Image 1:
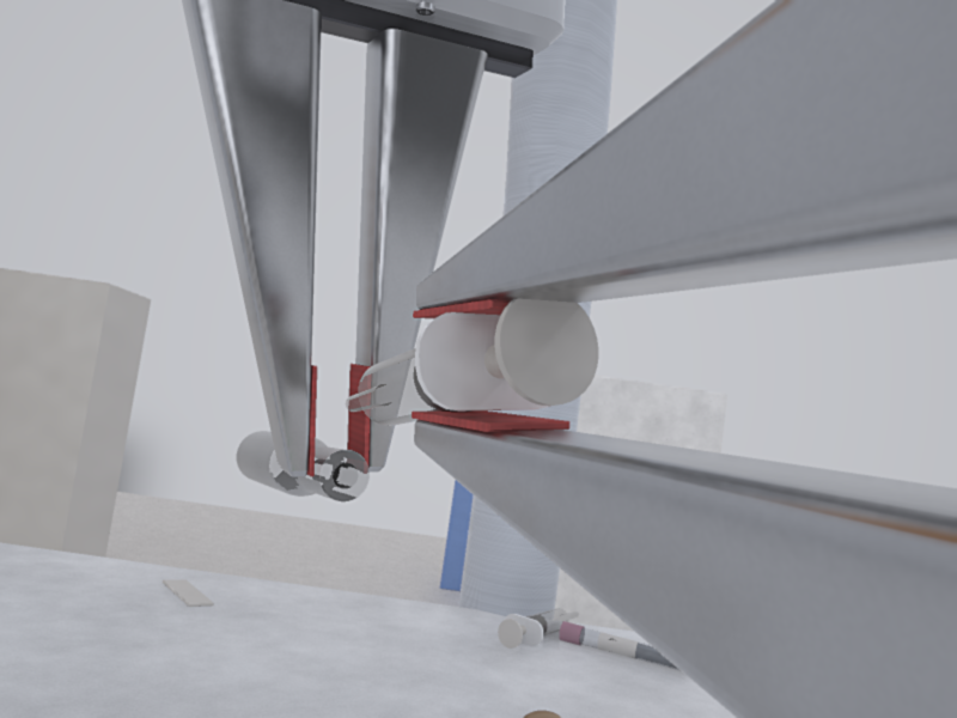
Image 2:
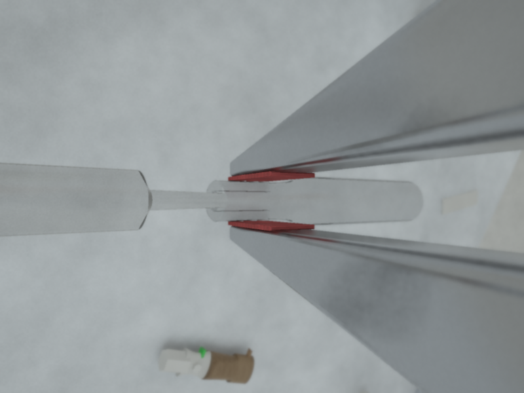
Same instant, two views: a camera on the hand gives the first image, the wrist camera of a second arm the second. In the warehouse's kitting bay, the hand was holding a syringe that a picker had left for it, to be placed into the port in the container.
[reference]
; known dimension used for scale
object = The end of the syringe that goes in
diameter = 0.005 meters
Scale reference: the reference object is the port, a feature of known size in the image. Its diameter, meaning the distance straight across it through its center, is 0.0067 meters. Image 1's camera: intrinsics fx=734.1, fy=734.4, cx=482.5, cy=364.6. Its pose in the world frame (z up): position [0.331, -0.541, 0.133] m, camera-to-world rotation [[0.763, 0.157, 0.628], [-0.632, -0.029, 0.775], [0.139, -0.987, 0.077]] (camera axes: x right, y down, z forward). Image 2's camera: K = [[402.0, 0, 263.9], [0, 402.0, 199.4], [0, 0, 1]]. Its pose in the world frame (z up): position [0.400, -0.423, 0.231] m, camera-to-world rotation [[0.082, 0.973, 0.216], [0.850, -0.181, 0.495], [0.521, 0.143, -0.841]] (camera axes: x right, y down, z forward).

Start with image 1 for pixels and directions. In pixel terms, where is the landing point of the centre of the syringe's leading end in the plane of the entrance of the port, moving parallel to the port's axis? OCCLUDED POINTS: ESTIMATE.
(344, 404)
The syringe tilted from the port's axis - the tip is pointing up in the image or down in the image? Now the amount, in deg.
down, 5°
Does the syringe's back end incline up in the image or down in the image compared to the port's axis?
up
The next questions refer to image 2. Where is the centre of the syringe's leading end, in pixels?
(223, 200)
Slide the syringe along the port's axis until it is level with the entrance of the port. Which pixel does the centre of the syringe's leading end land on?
(244, 200)
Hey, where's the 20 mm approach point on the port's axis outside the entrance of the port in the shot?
(152, 200)
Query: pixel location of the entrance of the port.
(214, 201)
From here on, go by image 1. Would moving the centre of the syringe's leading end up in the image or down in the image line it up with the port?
down
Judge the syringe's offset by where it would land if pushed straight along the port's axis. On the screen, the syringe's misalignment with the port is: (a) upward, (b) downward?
(a) upward
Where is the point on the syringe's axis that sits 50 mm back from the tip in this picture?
(437, 379)
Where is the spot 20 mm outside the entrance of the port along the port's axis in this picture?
(372, 482)
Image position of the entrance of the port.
(345, 475)
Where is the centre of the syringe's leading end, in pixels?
(353, 404)
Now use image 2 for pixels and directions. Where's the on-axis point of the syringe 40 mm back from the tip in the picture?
(63, 199)
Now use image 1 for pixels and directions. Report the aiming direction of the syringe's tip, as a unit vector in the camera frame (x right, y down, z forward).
[-0.48, 0.14, 0.87]
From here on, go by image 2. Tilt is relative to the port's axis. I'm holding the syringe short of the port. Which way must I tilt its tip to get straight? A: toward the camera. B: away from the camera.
A
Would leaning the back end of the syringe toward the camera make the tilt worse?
Yes
